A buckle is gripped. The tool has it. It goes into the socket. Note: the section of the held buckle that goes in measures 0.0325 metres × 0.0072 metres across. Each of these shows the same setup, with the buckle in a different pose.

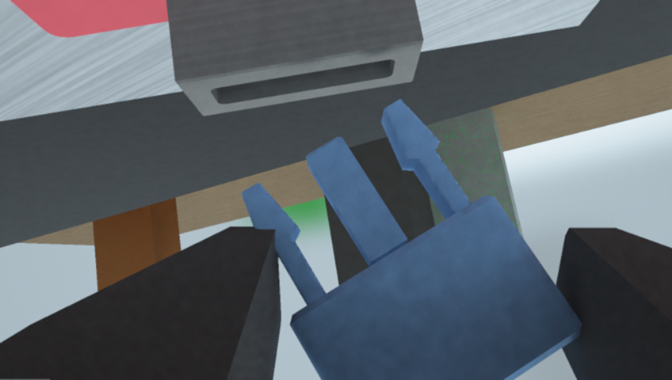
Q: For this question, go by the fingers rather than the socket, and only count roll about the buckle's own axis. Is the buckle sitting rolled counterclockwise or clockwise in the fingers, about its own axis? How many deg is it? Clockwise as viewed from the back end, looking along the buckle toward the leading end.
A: 0°

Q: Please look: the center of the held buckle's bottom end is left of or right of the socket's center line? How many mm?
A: 1.3 mm right

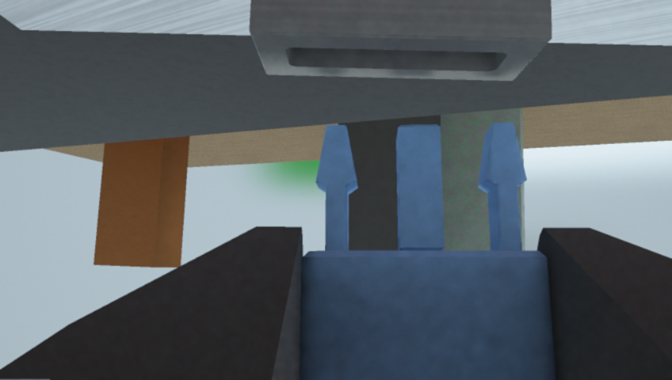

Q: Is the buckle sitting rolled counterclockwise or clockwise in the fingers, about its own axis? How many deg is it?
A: 3° counterclockwise

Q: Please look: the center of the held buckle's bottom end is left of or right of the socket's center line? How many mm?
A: 3.8 mm right

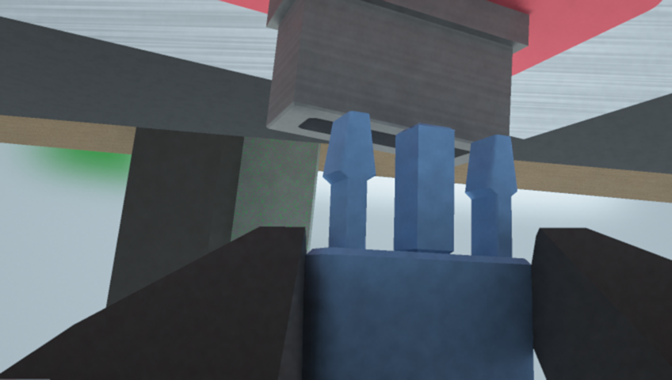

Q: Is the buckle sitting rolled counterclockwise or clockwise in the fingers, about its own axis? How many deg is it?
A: 23° clockwise

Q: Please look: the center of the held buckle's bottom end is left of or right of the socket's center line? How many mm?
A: 6.3 mm right

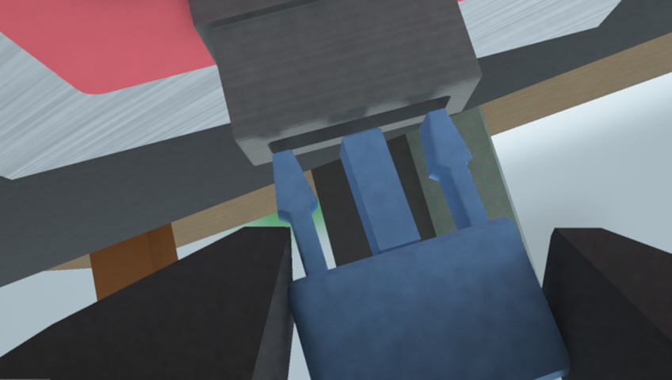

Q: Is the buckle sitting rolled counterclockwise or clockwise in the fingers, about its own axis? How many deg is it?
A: 4° clockwise

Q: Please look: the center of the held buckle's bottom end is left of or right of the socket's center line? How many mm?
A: 0.7 mm left

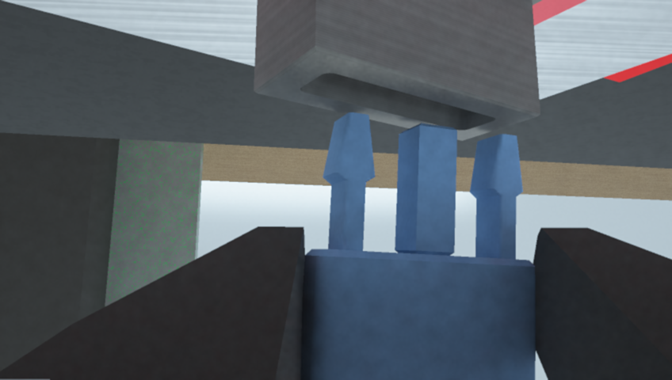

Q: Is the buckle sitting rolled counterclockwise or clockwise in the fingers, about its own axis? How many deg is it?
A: 20° clockwise

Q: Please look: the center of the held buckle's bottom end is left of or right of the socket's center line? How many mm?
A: 3.3 mm right

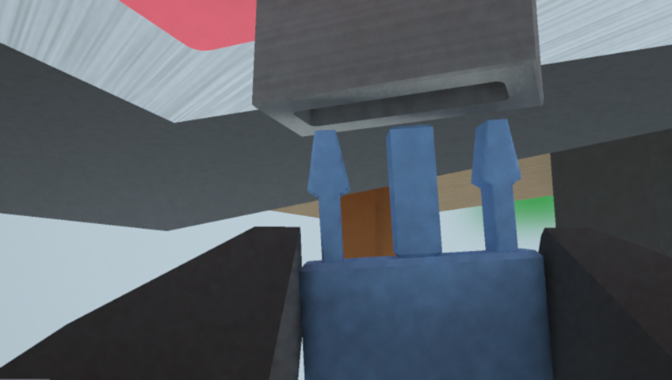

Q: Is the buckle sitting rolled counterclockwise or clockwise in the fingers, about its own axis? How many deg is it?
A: 0°

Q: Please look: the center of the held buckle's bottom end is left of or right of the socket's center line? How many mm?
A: 1.8 mm right
